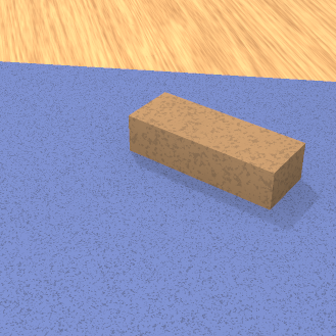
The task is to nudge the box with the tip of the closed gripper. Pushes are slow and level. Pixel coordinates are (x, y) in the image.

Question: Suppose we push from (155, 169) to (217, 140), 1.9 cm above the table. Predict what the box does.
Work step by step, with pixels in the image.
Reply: In the image, it goes mostly right.
The center of mass is at (213, 146). Projected to the push's height, it's at (214, 140).
The push's line passes through the center of mass.
Pushing right, through the center of mass, slides it with almost no turn.
Answer: It slides along with almost no turn.
